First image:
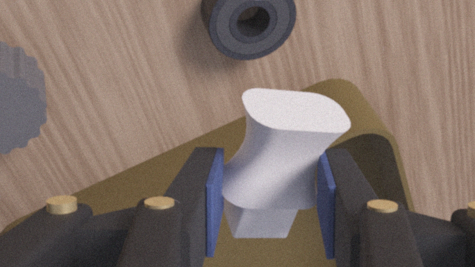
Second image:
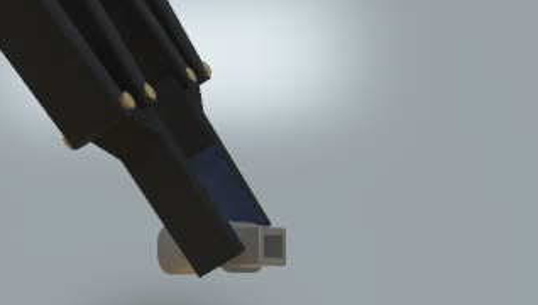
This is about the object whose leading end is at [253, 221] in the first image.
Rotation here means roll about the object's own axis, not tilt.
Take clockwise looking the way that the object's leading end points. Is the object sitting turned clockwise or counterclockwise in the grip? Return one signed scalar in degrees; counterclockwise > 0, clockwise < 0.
18.7
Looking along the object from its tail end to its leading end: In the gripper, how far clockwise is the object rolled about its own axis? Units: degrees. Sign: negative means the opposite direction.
-18.7
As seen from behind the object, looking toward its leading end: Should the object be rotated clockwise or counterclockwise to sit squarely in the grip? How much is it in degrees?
18.7 deg clockwise
